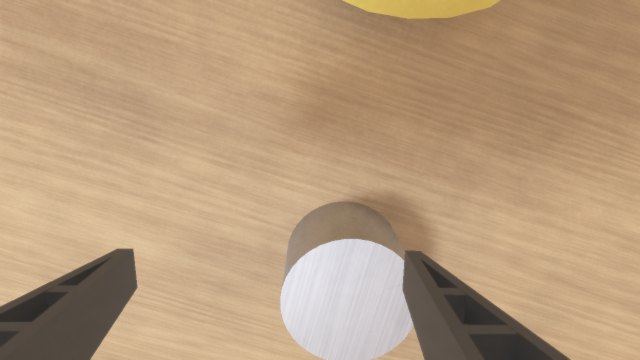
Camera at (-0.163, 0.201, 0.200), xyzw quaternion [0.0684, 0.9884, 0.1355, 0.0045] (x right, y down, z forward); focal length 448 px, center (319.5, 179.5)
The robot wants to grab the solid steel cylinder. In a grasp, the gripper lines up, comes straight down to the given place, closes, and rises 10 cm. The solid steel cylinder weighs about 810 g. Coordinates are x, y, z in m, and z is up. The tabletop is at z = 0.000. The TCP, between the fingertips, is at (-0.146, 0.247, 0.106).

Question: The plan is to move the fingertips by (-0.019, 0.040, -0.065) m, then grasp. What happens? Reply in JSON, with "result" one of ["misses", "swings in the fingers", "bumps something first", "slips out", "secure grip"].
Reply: {"result": "secure grip"}

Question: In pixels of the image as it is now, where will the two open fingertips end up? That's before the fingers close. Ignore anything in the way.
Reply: (272, 277) and (429, 278)

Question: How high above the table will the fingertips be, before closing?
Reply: 0.041 m

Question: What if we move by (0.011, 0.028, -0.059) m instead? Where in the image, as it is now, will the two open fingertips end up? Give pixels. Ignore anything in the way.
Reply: (186, 266) and (351, 267)

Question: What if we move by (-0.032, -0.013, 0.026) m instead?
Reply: (242, 243) and (617, 246)

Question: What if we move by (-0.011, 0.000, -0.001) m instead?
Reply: (183, 260) and (450, 262)

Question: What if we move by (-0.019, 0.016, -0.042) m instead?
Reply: (253, 246) and (440, 248)

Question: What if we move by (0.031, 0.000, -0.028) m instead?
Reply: (69, 237) and (280, 239)

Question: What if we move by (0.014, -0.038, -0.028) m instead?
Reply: (91, 98) and (322, 101)
